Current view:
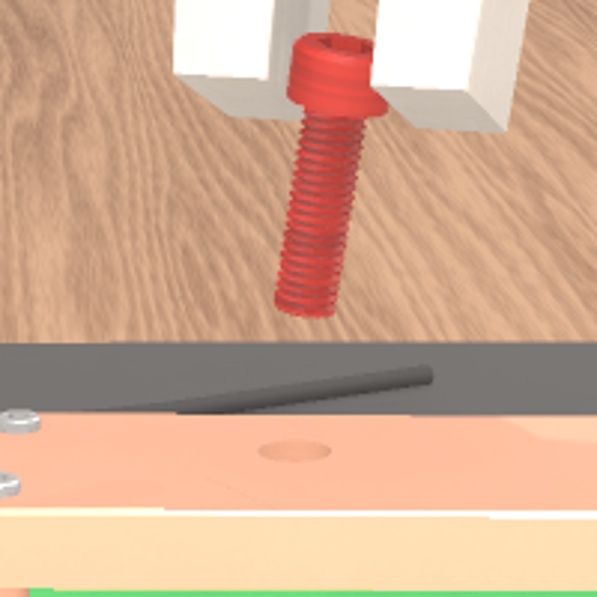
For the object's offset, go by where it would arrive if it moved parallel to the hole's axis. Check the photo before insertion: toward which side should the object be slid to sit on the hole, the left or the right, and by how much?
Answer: The left, 1 mm

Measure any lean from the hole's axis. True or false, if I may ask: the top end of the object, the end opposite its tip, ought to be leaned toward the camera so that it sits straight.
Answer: False

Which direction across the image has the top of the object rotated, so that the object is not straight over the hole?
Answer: Right
